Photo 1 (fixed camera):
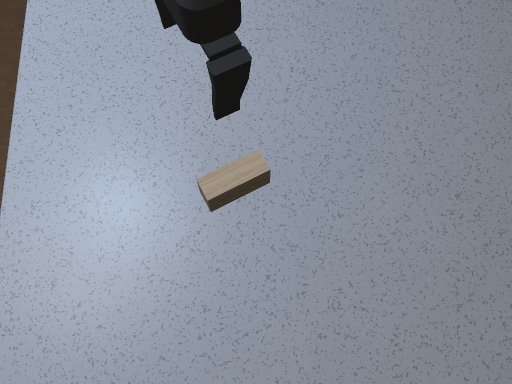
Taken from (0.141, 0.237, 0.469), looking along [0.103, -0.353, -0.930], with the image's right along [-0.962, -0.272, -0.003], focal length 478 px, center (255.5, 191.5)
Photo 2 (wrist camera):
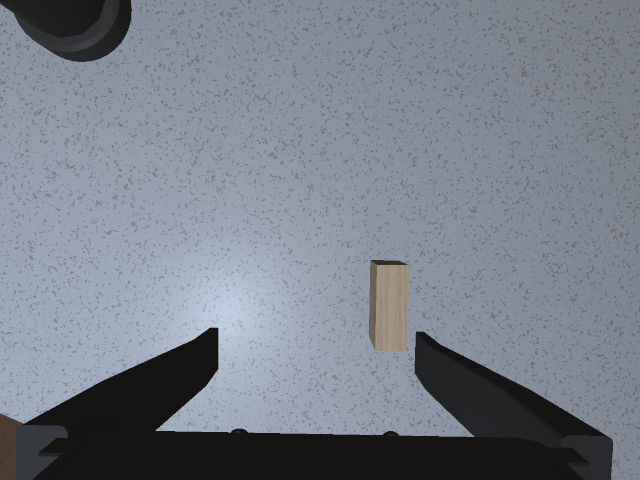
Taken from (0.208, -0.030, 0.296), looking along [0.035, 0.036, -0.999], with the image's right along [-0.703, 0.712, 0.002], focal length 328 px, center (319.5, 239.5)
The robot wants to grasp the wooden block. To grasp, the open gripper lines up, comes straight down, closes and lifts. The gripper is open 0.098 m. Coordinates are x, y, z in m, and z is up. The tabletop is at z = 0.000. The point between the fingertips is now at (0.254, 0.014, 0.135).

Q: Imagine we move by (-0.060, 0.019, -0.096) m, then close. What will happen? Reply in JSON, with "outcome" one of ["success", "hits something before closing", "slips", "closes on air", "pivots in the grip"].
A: {"outcome": "closes on air"}
